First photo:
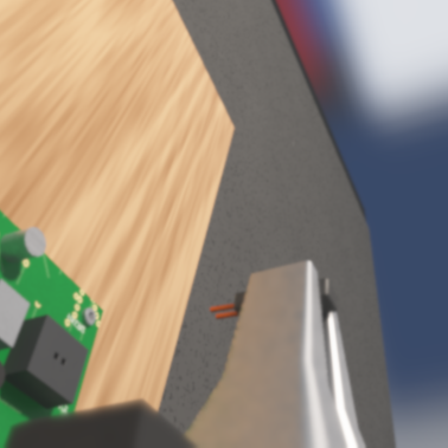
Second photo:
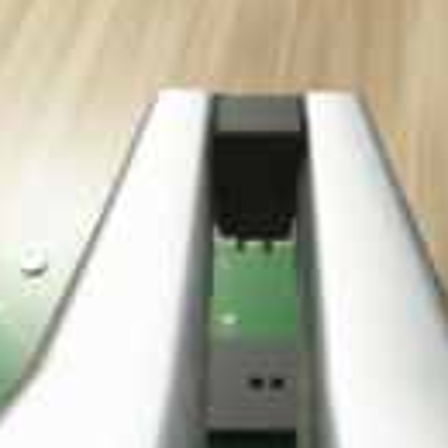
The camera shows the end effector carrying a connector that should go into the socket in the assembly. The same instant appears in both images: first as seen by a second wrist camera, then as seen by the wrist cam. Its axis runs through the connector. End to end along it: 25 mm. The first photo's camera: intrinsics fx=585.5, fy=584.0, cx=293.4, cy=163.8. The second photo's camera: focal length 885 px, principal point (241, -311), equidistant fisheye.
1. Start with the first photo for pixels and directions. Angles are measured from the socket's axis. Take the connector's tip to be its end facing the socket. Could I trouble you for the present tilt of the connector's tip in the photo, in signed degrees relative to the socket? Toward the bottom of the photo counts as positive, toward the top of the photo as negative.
-3°
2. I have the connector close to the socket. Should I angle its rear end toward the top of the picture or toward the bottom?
Top
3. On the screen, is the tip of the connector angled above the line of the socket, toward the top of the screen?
Yes
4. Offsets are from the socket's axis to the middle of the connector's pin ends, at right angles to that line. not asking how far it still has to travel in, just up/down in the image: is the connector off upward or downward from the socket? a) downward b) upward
b
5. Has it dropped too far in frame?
No
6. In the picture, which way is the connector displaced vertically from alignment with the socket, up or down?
Up
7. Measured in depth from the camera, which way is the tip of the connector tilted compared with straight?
Away from the camera
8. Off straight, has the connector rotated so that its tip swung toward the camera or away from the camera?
Away from the camera
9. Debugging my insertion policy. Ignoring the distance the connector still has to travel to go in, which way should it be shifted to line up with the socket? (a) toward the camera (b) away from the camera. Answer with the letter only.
b
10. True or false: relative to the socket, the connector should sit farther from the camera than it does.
True
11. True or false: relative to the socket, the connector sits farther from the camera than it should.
False
